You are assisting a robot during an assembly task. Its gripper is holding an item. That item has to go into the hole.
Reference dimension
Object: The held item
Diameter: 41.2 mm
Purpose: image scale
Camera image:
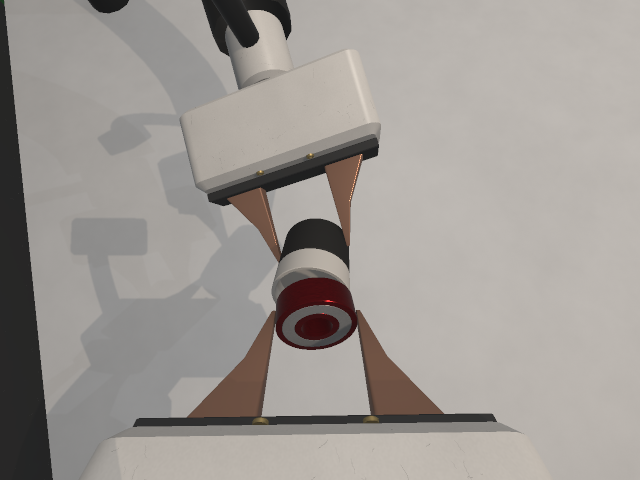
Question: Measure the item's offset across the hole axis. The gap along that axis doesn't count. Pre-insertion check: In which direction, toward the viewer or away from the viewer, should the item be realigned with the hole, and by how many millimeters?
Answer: Away from the viewer, 4.2 mm
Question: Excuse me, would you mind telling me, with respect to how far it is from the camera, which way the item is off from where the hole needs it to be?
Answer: Too near the camera
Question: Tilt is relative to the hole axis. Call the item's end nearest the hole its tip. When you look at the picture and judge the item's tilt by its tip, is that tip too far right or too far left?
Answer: The tip is too far left.
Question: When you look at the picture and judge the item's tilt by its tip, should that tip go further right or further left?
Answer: The tip should go further right.
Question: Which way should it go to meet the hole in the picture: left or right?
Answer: Left
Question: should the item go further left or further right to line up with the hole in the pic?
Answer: further left
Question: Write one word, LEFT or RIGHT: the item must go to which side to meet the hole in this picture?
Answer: LEFT
